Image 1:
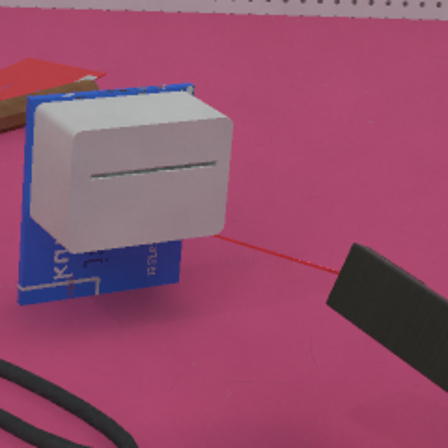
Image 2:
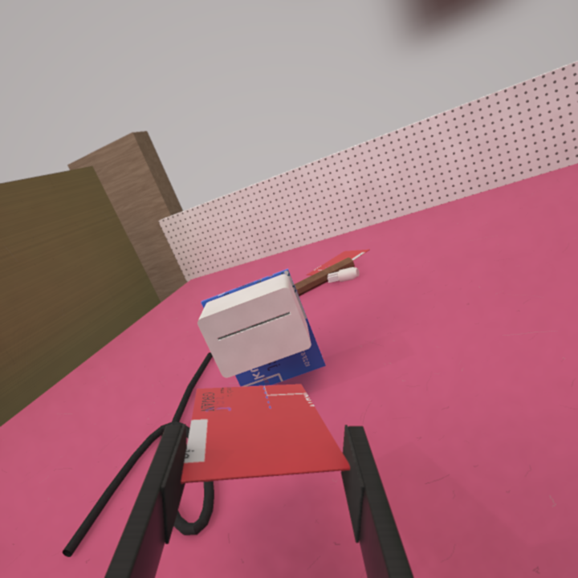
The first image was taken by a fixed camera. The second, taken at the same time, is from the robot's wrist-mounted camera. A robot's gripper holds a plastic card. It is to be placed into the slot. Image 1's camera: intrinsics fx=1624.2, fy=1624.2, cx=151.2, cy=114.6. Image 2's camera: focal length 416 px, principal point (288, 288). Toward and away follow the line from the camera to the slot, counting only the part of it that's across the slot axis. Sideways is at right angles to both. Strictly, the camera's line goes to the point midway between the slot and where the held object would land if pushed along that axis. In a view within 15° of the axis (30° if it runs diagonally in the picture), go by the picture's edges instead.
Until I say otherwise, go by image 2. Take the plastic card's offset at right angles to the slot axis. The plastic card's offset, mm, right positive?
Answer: 2.0 mm

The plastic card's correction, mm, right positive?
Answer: -2.0 mm

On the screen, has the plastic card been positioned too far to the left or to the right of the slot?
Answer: It has been positioned too far to the right.

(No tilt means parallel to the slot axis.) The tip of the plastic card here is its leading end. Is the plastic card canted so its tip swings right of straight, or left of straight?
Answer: Left

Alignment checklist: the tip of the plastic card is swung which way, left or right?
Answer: left

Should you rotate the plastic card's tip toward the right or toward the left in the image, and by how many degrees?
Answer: Toward the right, 6°

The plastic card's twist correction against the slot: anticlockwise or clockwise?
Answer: The twist correction is anticlockwise.

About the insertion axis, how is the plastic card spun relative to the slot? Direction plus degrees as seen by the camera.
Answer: CW 22°

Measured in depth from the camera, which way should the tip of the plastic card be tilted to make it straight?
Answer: Toward the camera

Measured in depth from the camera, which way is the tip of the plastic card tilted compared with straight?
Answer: Away from the camera
